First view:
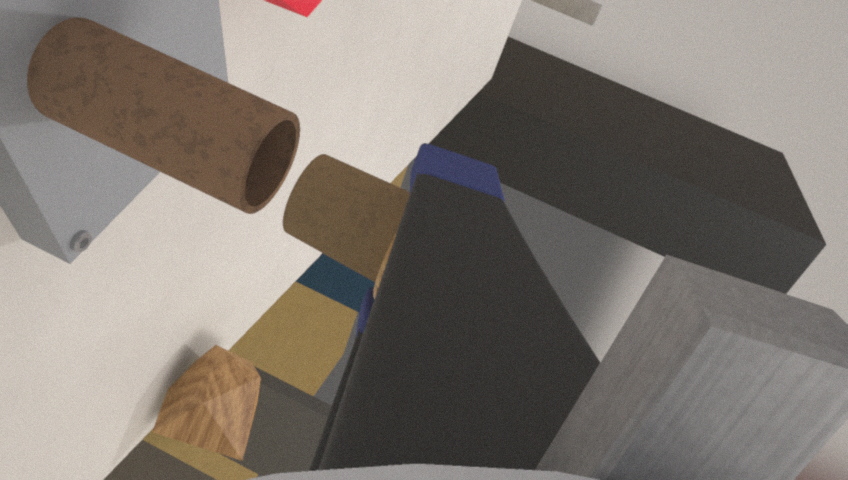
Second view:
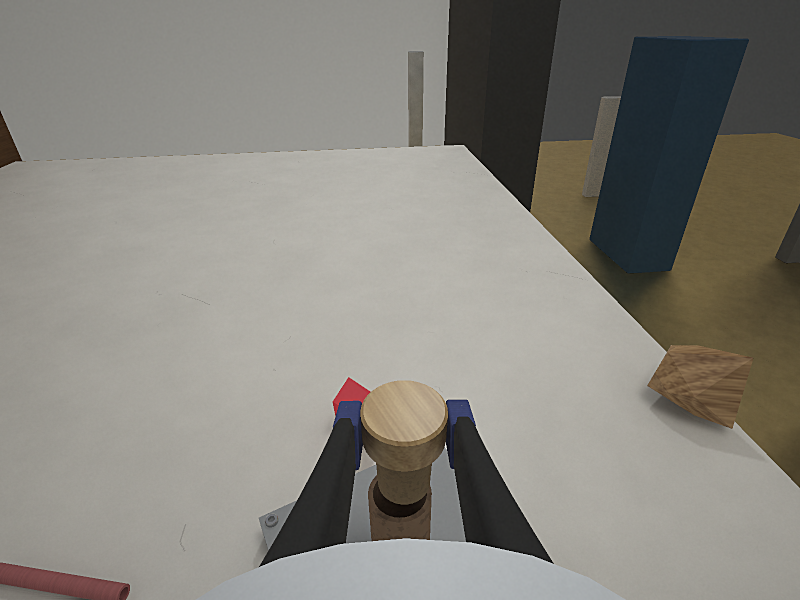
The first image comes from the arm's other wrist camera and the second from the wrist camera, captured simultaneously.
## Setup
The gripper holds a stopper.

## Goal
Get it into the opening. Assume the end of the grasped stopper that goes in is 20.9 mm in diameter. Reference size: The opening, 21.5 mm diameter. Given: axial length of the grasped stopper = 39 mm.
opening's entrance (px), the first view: [271, 163]
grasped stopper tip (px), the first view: [307, 194]
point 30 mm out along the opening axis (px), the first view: [388, 218]
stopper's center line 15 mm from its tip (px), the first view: [365, 223]
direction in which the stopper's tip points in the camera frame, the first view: [-0.89, -0.44, 0.13]
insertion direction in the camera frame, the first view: [-0.90, -0.42, 0.11]
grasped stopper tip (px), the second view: [403, 480]
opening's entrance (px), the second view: [399, 492]
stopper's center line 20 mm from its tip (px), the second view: [404, 445]
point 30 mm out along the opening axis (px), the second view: [398, 440]
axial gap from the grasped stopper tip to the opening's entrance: 11 mm
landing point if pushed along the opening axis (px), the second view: [404, 498]
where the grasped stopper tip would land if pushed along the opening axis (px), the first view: [263, 173]
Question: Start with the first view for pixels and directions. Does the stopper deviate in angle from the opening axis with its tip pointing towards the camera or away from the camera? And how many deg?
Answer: 1° away
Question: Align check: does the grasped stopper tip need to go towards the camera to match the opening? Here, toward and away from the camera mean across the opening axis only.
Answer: no
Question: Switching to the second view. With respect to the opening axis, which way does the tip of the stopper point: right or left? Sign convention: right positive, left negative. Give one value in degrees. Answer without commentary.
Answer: 0
